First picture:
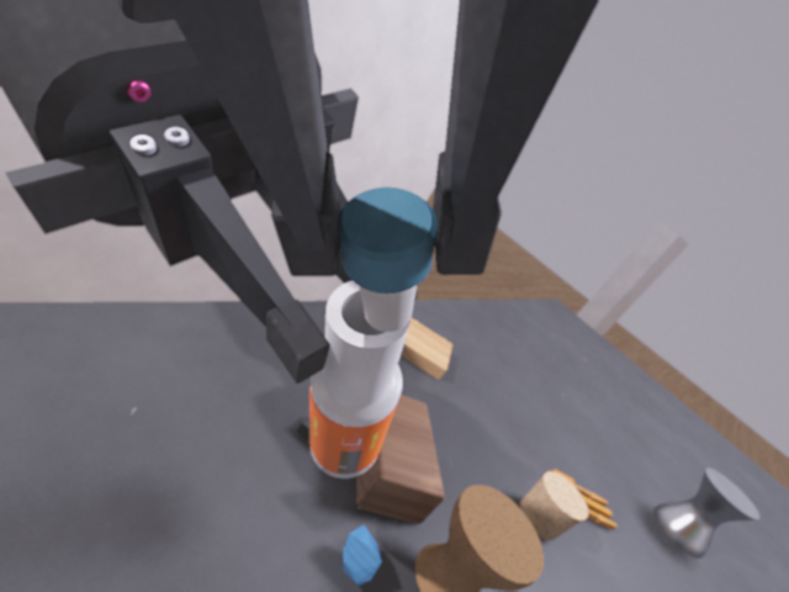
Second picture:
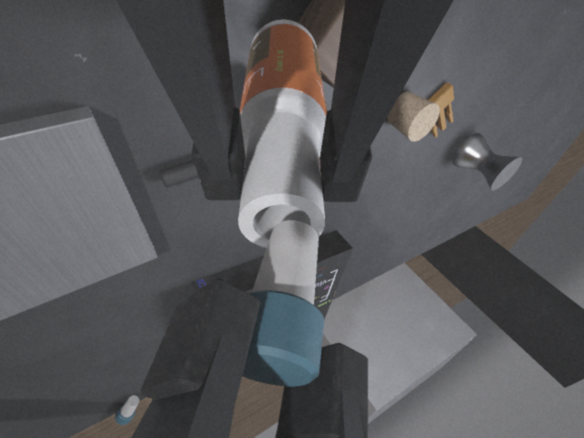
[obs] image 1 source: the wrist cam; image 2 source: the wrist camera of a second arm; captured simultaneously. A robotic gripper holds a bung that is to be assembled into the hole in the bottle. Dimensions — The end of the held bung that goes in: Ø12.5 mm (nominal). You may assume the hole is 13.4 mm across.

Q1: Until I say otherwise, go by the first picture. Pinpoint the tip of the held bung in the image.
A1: (388, 311)
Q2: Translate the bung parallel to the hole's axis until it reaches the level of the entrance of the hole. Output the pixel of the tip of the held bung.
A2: (387, 314)
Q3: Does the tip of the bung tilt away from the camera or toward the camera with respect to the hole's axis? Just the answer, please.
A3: Away
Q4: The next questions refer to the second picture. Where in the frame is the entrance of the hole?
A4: (281, 224)
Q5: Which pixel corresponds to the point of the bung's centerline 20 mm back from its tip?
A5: (279, 314)
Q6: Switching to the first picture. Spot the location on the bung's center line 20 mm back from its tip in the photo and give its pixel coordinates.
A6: (387, 257)
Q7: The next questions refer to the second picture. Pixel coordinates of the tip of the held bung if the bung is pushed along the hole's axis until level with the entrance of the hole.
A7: (295, 232)
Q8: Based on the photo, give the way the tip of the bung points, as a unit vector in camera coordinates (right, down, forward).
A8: [0.16, -0.75, 0.65]
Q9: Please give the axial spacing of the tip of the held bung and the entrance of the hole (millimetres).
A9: 1 mm
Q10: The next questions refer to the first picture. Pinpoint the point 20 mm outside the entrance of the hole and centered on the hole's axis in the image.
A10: (380, 252)
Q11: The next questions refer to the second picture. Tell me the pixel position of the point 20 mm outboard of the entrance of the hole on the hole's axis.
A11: (280, 304)
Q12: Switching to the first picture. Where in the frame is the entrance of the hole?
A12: (369, 311)
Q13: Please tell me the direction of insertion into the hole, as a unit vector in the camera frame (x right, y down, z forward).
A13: [-0.16, 0.59, 0.79]
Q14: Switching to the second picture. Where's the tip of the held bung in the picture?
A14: (295, 236)
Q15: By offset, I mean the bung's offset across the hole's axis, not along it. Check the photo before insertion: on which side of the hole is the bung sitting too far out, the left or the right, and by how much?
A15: The right, 3 mm
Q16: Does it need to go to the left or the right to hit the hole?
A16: left
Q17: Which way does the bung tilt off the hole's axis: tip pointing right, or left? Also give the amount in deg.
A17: Right, 10 degrees
